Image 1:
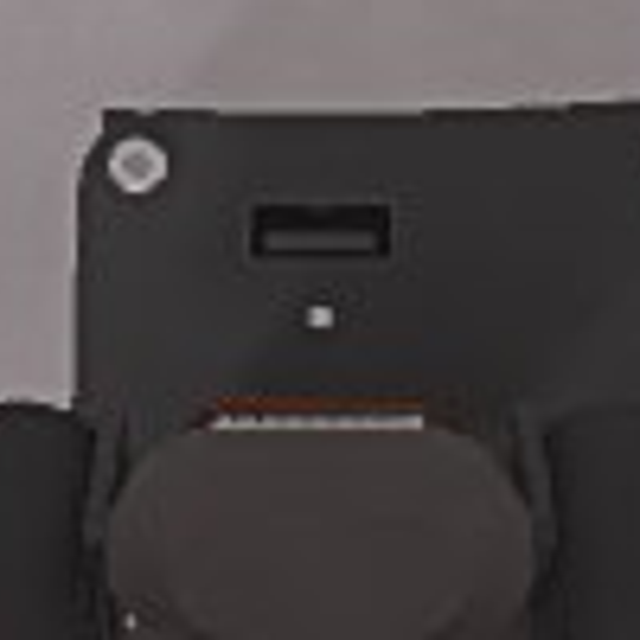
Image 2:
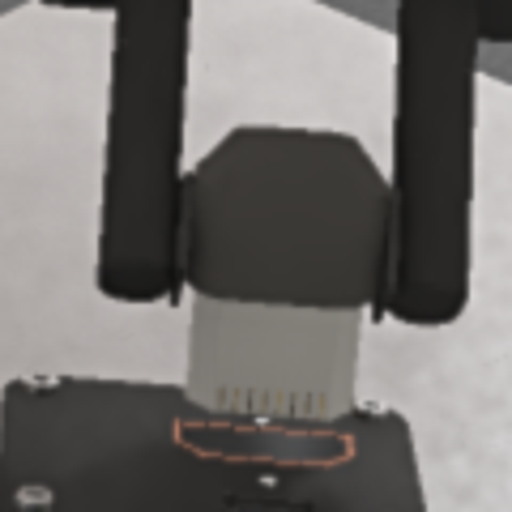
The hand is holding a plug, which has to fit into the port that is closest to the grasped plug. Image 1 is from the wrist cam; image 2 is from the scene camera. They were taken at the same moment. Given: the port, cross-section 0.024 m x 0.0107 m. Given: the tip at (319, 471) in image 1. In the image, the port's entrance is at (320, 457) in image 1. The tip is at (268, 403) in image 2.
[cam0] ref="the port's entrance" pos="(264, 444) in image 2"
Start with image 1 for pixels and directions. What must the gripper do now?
It's lined up and straight, so guide it straight in.
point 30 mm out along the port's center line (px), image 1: (319, 524)
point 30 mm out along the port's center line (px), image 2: (285, 246)
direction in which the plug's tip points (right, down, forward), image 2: [-0.08, 0.96, 0.29]
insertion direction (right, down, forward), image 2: [-0.08, 0.95, 0.29]
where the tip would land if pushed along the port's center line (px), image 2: (264, 444)
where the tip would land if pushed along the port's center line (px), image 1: (320, 460)
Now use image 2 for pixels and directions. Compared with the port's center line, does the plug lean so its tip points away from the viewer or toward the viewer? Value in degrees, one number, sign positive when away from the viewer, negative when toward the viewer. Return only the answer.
0.0
